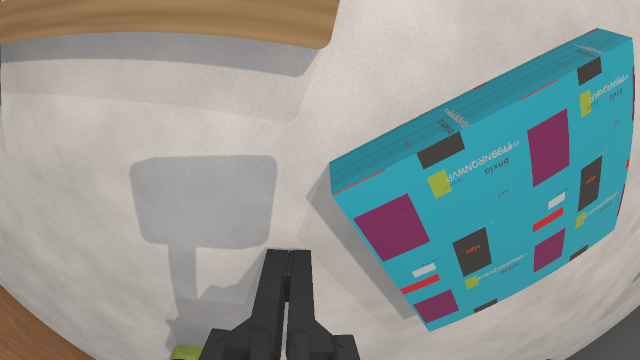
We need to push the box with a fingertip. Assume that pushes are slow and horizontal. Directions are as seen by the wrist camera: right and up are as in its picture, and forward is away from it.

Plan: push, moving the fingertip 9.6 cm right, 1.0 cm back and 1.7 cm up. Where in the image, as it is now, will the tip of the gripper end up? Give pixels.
(484, 228)

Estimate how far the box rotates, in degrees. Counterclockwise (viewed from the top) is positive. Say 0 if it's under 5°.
6
